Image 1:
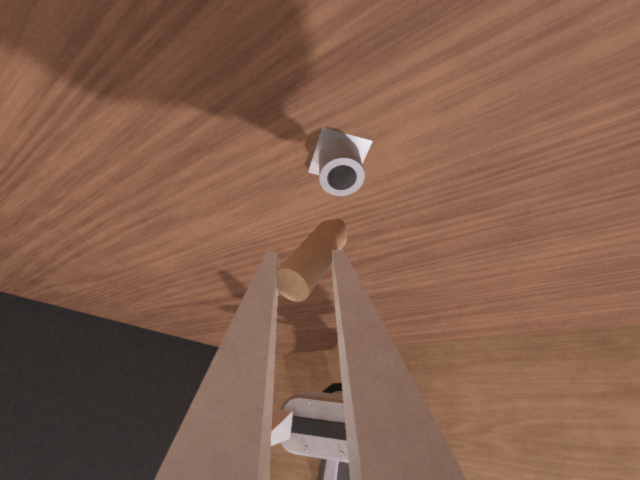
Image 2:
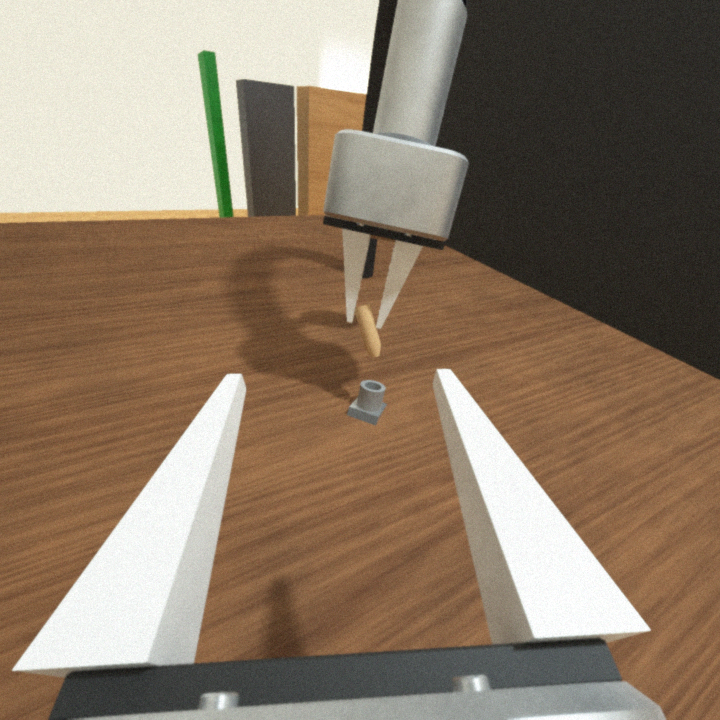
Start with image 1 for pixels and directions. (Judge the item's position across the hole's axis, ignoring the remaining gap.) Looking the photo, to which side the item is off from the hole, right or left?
Left
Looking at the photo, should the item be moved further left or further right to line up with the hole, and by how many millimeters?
Further right, 4.1 mm
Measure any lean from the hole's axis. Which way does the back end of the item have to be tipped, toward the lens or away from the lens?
Away from the lens
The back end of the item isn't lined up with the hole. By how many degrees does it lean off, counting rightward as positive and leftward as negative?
-24°
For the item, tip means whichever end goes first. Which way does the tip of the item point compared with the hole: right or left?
Right
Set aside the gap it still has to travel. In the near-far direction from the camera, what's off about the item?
It's too far from the camera.
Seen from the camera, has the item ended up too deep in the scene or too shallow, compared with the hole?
Too deep
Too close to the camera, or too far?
Too far.
